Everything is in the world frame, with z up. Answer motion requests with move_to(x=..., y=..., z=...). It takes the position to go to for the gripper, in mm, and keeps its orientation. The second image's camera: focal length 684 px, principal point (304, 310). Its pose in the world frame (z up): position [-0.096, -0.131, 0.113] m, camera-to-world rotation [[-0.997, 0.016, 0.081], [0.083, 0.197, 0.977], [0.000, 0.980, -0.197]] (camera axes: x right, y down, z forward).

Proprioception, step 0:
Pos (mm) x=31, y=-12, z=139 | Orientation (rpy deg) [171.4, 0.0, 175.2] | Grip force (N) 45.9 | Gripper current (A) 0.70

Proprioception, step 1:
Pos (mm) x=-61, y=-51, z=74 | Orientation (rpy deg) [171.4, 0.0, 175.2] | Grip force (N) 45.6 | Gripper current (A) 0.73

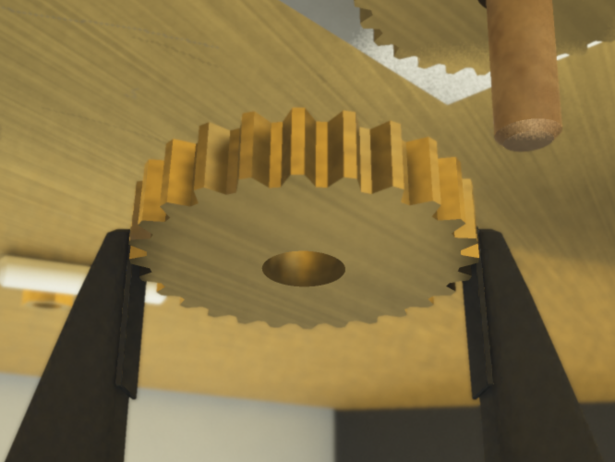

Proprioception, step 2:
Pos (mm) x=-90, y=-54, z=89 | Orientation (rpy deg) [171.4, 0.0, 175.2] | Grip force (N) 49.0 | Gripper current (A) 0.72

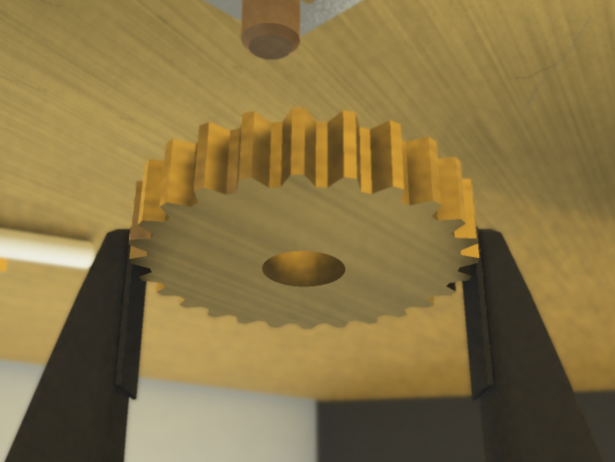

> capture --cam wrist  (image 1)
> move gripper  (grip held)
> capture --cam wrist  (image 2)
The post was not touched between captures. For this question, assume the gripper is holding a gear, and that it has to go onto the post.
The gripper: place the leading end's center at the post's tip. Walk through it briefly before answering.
Now at x=-90, y=-54, z=89
Move by x=4, y=0, z=-22
x: -90 + 4 = -86
y: -54 + 0 = -54
z: 89 - 22 = 67
Answer: move_to(x=-86, y=-54, z=67)
